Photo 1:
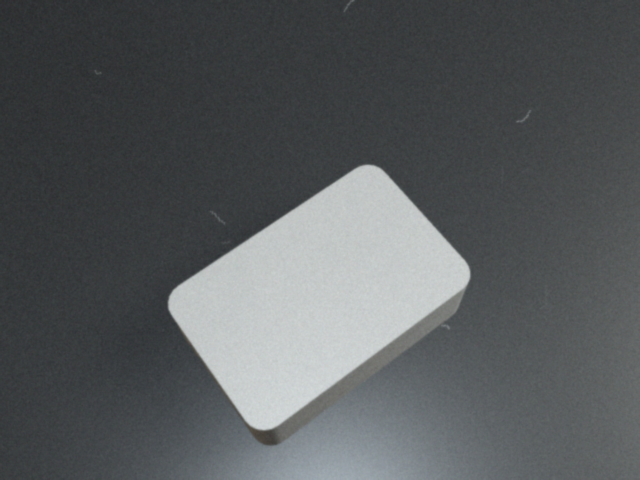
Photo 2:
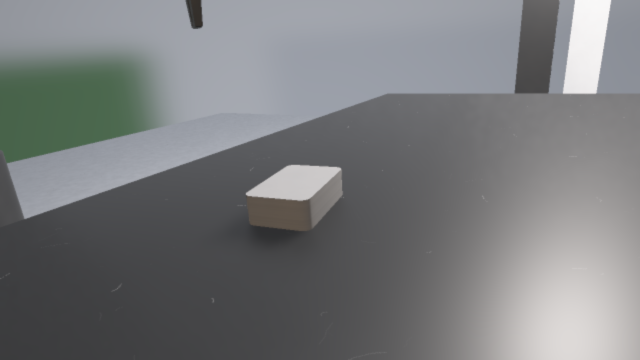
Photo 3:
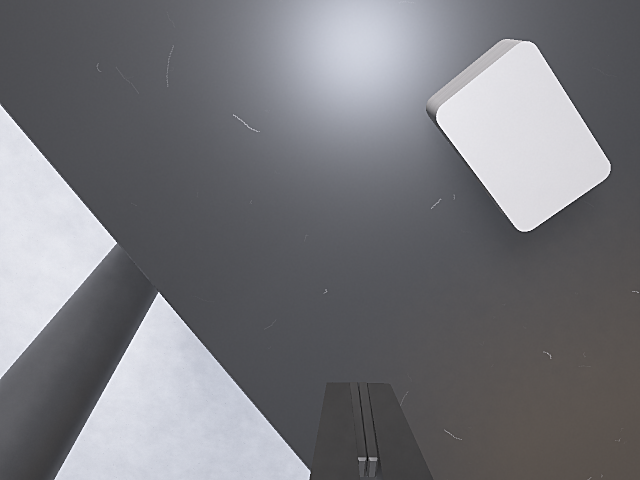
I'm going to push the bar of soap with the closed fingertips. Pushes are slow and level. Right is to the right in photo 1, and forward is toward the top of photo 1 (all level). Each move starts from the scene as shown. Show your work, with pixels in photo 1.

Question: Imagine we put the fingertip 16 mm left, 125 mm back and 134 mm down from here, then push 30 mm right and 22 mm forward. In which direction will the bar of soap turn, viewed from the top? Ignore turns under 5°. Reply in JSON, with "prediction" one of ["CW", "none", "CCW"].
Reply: Center of mass: (320, 301)
Path: (143, 431) to (251, 356)
The line of the push goes through the center of mass.
That leaves almost no lever to turn it.
Answer: {"prediction": "none"}

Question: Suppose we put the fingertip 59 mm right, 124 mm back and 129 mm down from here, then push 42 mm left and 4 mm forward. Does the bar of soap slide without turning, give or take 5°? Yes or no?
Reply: Center of mass: (320, 301)
Path: (406, 424) to (259, 409)
Looking along the push, its line passes 35 mm left of the center of mass.
Pushing on the left turns it clockwise.
Answer: No

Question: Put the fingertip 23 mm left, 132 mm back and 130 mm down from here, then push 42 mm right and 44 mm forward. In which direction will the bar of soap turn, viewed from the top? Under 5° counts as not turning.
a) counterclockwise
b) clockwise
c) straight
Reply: Center of mass: (320, 301)
Path: (114, 453) to (266, 305)
Looking along the push, its line passes 11 mm left of the center of mass.
Pushing on the left turns it clockwise.
Answer: b
